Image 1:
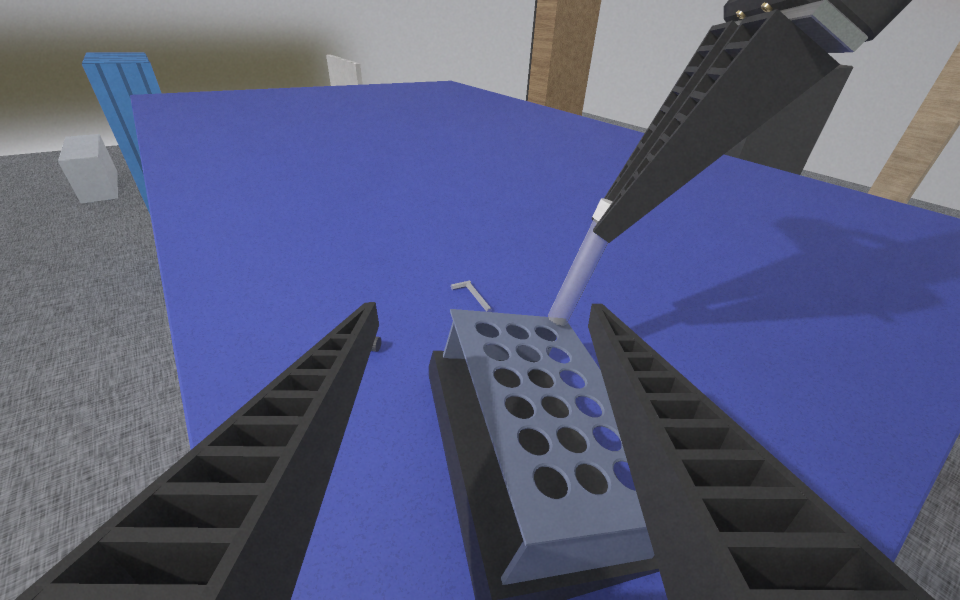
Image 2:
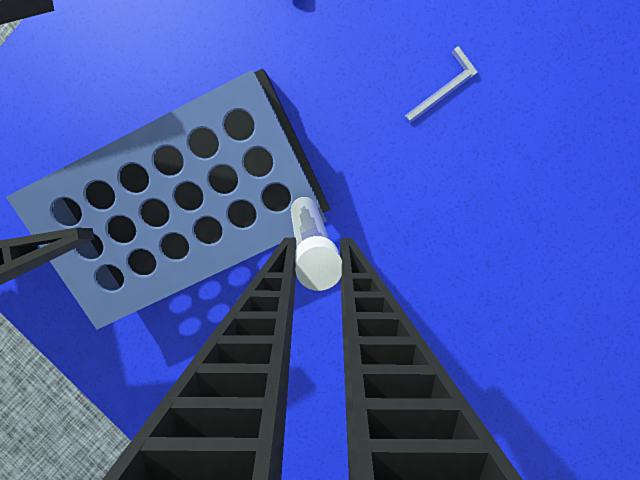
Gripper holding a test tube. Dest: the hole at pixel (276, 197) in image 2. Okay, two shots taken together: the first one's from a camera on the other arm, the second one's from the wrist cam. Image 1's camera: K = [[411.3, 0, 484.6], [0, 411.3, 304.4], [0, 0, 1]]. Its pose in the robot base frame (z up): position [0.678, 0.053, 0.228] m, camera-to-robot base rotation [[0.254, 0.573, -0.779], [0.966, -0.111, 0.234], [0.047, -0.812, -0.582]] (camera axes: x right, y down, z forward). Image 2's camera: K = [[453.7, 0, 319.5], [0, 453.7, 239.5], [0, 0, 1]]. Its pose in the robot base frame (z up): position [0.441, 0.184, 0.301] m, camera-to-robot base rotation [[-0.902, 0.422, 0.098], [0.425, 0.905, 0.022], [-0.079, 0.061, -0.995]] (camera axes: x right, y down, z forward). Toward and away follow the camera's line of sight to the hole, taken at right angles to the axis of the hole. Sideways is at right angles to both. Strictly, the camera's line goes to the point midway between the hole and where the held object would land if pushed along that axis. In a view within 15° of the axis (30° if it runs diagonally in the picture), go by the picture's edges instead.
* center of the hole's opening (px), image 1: (546, 332)
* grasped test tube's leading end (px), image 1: (556, 320)
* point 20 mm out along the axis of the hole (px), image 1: (557, 309)
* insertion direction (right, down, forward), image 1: [-0.27, 0.82, 0.51]
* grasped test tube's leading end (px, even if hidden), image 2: (303, 209)
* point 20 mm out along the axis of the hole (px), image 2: (273, 205)
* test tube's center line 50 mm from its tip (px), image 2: (311, 236)
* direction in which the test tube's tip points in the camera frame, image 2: [-0.10, -0.31, 0.94]
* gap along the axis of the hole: 3 mm
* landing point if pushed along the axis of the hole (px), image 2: (304, 208)
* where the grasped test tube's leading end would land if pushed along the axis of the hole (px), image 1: (555, 324)
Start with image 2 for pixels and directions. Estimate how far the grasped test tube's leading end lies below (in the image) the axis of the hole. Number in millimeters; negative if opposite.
6
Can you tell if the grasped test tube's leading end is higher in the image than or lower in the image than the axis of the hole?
lower
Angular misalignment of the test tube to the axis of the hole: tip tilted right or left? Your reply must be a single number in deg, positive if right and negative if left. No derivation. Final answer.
-4
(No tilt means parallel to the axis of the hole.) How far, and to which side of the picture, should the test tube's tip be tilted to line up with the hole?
4° to the right
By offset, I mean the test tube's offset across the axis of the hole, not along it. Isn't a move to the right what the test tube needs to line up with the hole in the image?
No
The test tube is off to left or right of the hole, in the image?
Right
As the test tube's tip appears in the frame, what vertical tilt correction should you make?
Tip tilted down
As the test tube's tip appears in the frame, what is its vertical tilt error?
Tip tilted up
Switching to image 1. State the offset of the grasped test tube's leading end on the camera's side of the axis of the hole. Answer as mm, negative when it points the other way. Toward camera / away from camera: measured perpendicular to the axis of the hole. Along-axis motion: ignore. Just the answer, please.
-16
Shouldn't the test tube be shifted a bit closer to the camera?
Yes
